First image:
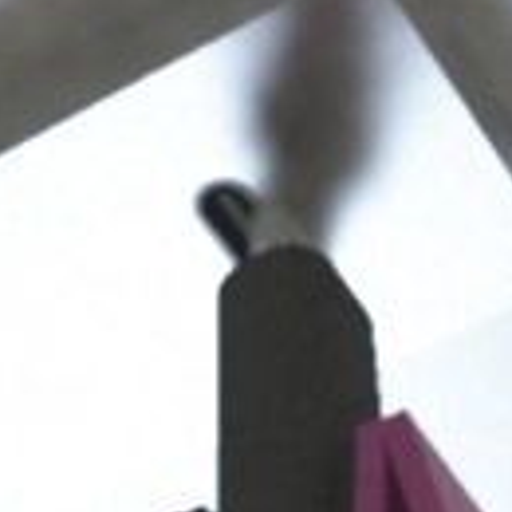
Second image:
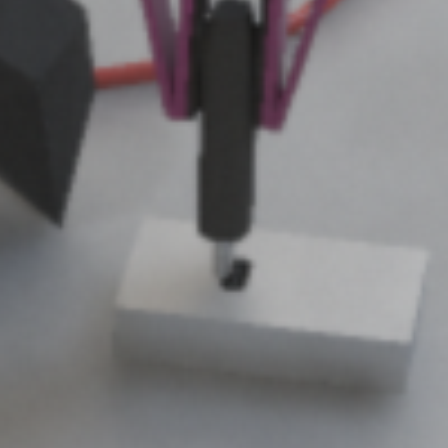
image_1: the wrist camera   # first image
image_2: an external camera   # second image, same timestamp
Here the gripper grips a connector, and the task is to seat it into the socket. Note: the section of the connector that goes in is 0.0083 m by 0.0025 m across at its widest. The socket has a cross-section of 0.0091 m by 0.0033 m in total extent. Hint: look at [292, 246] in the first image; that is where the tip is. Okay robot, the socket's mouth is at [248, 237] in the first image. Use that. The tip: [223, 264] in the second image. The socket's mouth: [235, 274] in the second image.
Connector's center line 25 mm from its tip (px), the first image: [303, 496]
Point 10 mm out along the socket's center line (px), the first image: [245, 331]
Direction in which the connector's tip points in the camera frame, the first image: [-0.02, -0.67, 0.74]
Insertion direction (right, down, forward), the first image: [0.01, -0.68, 0.74]
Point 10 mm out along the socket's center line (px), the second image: [239, 218]
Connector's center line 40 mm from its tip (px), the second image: [230, 35]
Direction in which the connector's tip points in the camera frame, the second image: [0.05, 0.82, 0.56]
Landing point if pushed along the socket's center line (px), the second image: [223, 265]
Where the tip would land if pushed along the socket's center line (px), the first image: [293, 245]
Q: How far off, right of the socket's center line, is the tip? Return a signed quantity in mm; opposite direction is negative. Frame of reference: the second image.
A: -1.9
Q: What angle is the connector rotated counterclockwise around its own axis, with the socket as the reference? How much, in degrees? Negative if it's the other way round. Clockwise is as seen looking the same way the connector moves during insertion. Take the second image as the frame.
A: 0
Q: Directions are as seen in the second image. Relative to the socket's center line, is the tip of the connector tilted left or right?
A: Right
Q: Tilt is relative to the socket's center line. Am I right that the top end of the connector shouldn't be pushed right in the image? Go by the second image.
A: No
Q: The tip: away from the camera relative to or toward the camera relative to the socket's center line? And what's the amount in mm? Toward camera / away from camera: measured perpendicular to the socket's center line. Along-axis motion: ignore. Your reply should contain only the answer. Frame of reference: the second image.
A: Away, 2.2 mm
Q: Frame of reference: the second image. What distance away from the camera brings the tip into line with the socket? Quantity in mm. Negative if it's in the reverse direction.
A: -2.2
